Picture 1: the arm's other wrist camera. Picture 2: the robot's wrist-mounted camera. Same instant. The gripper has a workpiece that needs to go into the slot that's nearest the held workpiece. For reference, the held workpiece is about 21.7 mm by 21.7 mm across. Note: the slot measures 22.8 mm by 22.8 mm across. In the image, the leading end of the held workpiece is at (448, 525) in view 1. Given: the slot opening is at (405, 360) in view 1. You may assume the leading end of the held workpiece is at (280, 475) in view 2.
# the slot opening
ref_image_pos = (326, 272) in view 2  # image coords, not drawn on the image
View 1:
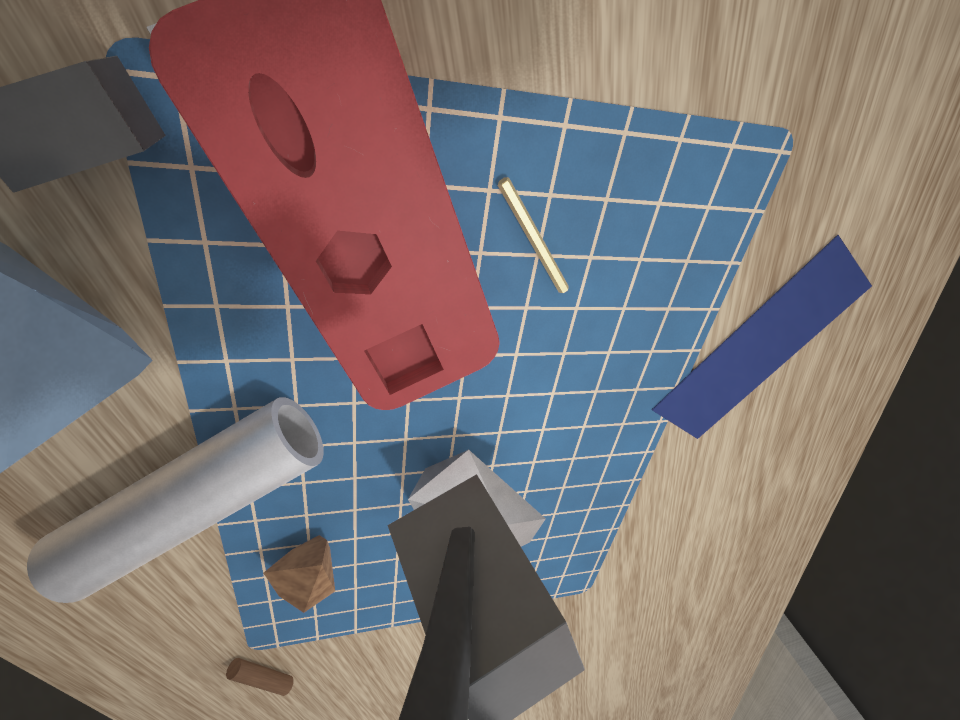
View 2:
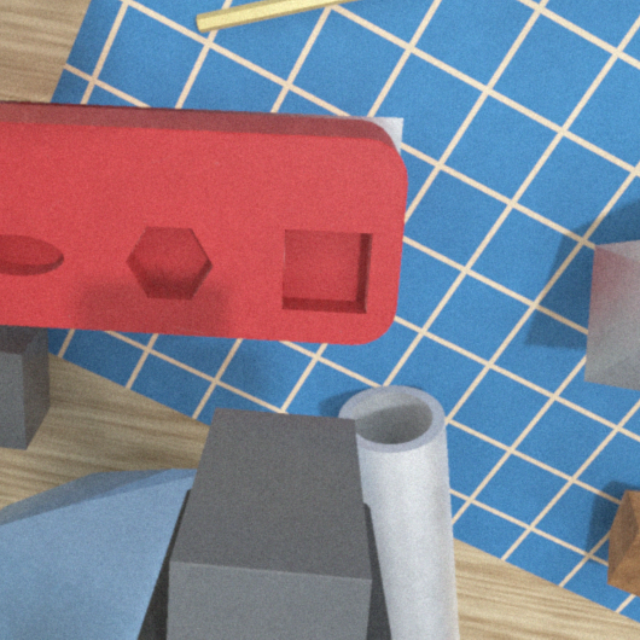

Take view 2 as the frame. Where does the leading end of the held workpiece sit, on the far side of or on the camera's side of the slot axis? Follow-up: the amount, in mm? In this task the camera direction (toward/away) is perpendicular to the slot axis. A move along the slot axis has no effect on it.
Far side, 3 mm

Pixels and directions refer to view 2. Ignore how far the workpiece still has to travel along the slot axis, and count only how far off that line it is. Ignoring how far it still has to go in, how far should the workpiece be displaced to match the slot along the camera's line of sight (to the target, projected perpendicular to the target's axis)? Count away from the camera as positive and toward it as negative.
-3 mm

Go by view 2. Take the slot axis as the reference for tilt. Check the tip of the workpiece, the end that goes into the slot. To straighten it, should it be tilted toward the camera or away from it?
Toward the camera

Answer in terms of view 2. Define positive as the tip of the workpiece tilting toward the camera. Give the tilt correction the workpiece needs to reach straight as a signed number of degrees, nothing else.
6

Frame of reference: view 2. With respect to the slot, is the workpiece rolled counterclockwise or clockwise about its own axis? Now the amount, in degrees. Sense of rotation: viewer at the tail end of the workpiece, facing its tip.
Clockwise, 1°

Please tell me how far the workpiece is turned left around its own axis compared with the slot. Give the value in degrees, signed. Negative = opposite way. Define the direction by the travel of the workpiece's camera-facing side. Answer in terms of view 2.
-1

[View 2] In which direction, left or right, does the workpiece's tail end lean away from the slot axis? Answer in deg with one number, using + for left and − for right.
0

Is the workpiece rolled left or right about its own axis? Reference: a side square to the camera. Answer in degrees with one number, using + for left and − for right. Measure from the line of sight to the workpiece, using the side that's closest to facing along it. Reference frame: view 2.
1
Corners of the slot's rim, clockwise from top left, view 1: (363, 350), (422, 323), (443, 369), (389, 395)
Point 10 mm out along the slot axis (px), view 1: (411, 375)
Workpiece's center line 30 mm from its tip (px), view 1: (507, 649)
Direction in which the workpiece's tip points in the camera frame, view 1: [-0.41, -0.48, 0.78]
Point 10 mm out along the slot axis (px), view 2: (326, 287)
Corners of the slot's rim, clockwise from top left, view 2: (284, 229), (372, 233), (366, 314), (281, 309)
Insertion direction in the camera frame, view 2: [0.06, -0.28, 0.96]
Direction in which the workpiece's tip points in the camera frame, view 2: [0.05, -0.18, 0.98]
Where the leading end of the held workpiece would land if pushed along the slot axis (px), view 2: (296, 282)
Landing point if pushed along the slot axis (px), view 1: (388, 348)
